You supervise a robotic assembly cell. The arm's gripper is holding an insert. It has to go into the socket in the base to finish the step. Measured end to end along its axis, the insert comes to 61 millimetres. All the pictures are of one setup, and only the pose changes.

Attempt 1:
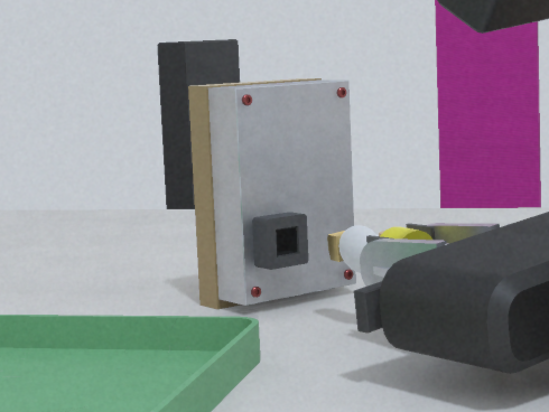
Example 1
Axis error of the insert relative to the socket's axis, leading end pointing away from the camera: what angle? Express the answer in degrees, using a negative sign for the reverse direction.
+6
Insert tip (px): [332, 243]
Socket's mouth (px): [287, 241]
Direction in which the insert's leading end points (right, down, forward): [-0.51, -0.10, 0.85]

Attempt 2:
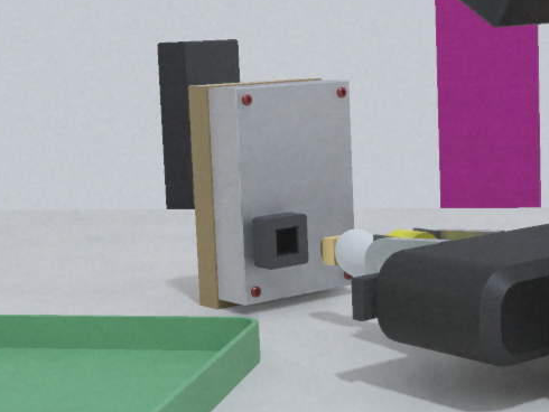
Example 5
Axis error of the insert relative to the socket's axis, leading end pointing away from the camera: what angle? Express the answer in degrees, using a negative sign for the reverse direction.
0
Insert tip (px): [325, 247]
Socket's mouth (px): [287, 241]
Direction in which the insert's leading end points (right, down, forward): [-0.61, -0.08, 0.79]

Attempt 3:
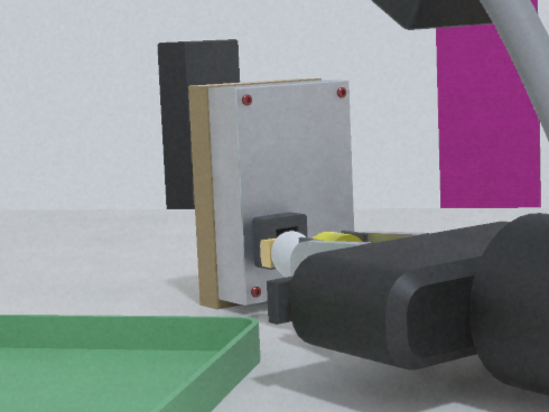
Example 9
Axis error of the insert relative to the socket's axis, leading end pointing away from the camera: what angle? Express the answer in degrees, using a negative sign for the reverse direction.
+5
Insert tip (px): [265, 250]
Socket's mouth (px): [287, 241]
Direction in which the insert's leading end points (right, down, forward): [-0.54, -0.08, 0.84]

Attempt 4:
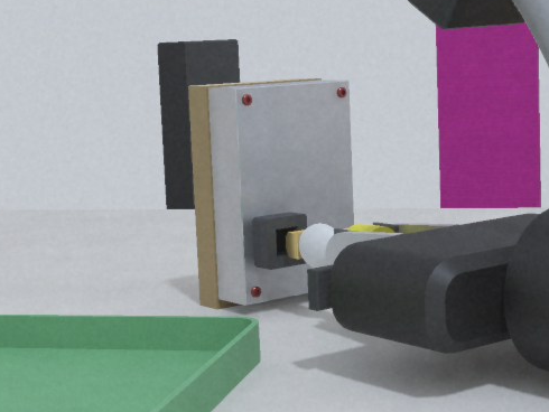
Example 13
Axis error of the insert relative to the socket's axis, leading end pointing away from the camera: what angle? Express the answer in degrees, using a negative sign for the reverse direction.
0
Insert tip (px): [290, 242]
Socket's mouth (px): [287, 241]
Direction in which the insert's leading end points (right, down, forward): [-0.61, -0.08, 0.79]

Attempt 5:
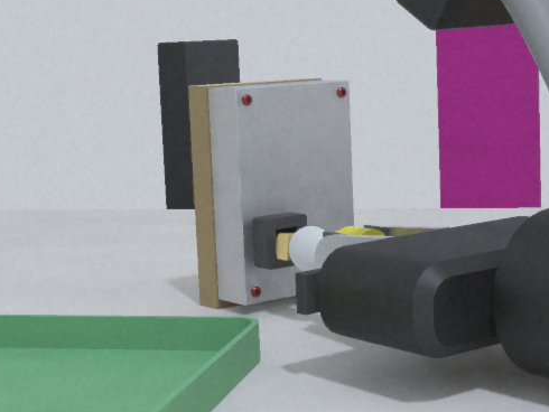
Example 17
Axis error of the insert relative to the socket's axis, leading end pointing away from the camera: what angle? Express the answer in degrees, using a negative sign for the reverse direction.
0
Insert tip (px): [280, 244]
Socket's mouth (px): [287, 241]
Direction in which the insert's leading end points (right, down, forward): [-0.61, -0.08, 0.79]

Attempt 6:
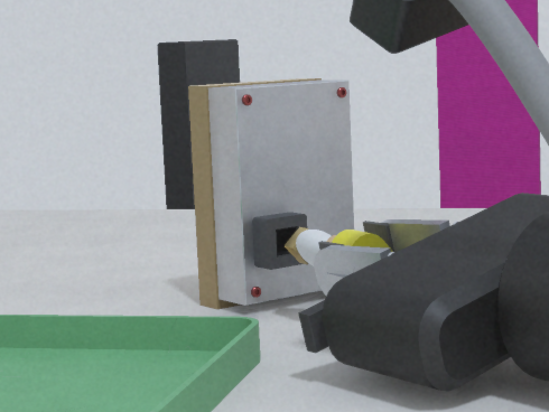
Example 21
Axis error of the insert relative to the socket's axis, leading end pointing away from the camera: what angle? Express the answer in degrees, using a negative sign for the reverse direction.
+6
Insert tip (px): [293, 243]
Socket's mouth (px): [287, 241]
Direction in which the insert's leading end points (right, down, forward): [-0.51, -0.10, 0.85]

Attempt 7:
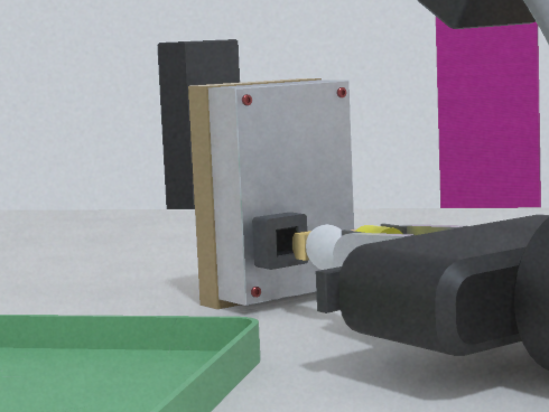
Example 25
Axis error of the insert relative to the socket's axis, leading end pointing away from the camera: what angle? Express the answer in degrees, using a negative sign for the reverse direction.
0
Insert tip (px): [297, 243]
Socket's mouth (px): [287, 241]
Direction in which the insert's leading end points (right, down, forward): [-0.61, -0.08, 0.79]

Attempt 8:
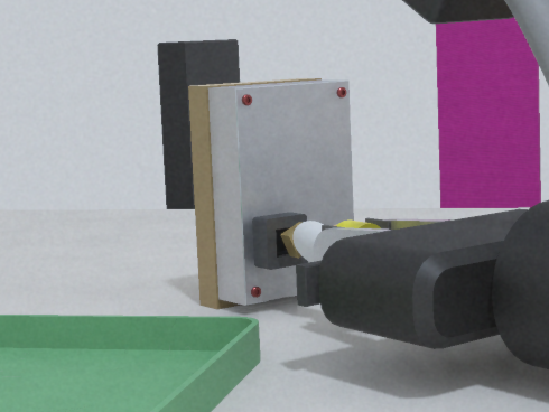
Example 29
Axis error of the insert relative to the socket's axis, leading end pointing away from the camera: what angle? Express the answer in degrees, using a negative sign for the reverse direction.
+4
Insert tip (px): [287, 237]
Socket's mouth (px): [287, 241]
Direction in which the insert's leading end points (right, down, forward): [-0.56, -0.08, 0.83]
